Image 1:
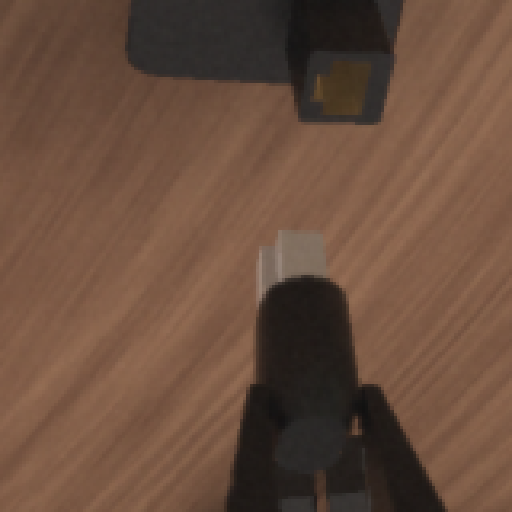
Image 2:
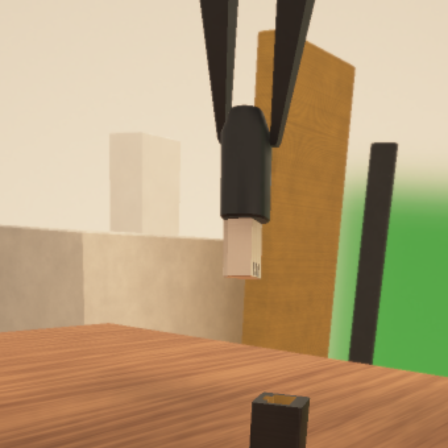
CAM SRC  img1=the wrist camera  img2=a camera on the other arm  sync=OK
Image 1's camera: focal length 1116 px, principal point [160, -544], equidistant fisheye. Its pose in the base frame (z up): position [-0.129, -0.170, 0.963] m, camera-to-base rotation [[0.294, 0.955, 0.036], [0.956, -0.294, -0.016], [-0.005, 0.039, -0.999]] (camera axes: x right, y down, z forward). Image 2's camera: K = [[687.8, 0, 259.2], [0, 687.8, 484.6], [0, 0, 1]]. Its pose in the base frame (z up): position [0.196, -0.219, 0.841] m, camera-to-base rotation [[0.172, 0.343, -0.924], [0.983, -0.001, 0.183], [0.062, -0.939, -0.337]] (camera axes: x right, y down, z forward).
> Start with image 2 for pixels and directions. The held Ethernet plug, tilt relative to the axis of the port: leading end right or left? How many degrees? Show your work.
Leading end at [244, 277]
30 mm back along its center line: [246, 161]
If it were straight, that would be at [250, 159]
The difference has a component of 4.4 px left
At about 3.76 px/mm, that's 4.4 / 3.76 = 1.2 mm
Its back end leans asin(1.2 / 30) = 2° that way, so its leading end points right
=> 2° right
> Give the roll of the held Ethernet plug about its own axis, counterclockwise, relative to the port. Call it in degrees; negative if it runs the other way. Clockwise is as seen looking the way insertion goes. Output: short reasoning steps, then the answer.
Across its leading end, its midline runs from [229, 277] to [259, 278]
Matched to the port, that would run from [229, 277] to [259, 278]
So it's rolled about 0°
=> 0
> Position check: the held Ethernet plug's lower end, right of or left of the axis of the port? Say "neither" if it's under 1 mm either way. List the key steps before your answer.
Leading end at [244, 277], port at [281, 399]
Gap along the axis ≈ 35.3 mm
Pushed straight in, it lands at [237, 402]
Its miss has a component of 43.6 px left
Scale that way ≈ 3.33 px/mm
Offset = 43.6 / 3.33 = 13.1 mm
=> Left
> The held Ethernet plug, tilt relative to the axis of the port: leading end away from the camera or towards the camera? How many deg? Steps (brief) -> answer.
If it were straight, the held Ethernet plug would be seen about 87° from end-on
It's seen about 93° from end-on
Its back end leans 93 - 87 = 6° away from the camera, so its leading end points towards the camera
=> 6° towards
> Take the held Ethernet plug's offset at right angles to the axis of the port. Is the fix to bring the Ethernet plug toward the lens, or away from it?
Away from the lens, 7.5 mm.
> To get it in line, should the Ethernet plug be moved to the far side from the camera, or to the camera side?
To the far side from the camera, 7.5 mm.
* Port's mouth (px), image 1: [346, 88]
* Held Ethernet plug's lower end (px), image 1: [295, 259]
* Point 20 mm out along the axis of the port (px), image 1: [363, 155]
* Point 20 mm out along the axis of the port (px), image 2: [286, 333]
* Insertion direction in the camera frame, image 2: [-0.06, 0.94, 0.34]
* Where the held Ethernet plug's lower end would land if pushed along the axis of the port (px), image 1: [275, 130]
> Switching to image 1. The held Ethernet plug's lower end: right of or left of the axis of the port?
Left
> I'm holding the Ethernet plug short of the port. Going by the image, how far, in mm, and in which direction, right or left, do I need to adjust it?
13.8 mm, right
